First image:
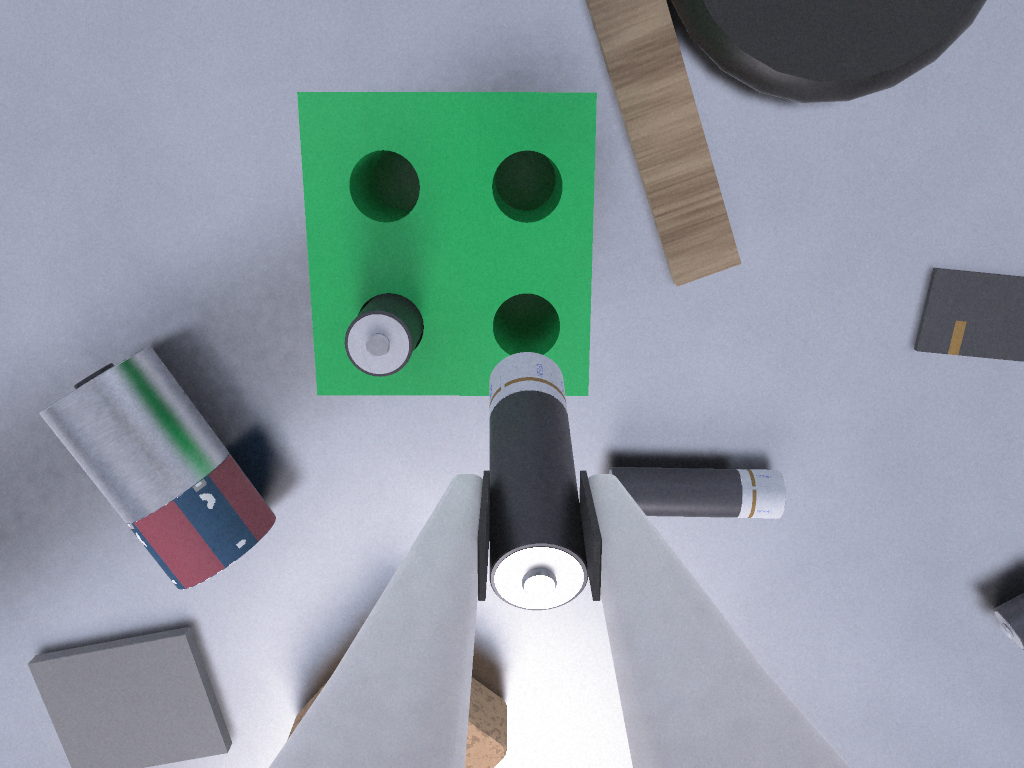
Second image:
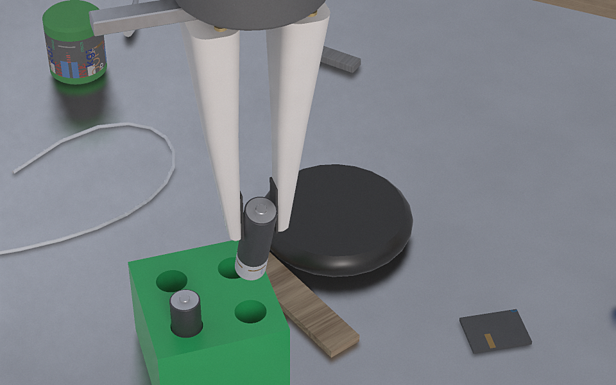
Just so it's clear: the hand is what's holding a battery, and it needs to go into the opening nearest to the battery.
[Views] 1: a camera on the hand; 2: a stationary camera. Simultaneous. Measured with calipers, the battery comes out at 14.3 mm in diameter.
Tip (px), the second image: [250, 266]

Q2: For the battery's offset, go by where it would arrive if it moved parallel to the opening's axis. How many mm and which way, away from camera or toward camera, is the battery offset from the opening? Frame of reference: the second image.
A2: 3.6 mm toward the camera.
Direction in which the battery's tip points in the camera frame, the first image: [-0.02, -0.57, 0.82]

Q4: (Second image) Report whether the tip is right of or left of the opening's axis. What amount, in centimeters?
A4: Right, 0.04 cm
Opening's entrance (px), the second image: [250, 311]
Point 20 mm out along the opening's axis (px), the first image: [527, 347]
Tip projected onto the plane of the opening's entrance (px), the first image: [524, 342]
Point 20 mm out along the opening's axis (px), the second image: [249, 281]
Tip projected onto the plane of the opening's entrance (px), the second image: [251, 317]
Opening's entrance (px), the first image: [526, 326]
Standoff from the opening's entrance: 3.32 cm
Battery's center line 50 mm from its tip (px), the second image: [261, 210]
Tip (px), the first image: [526, 382]

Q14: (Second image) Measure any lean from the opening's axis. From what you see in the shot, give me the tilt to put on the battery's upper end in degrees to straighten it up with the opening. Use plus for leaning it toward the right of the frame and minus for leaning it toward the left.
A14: -6°

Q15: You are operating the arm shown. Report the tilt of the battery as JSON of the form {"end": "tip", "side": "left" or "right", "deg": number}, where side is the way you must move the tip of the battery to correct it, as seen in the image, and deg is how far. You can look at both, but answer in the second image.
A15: {"end": "tip", "side": "right", "deg": 6}

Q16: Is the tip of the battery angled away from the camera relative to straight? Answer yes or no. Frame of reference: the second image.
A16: yes

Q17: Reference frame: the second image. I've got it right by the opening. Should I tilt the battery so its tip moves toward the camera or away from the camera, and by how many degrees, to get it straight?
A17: Tip toward the camera, 17°
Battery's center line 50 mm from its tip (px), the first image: [539, 579]
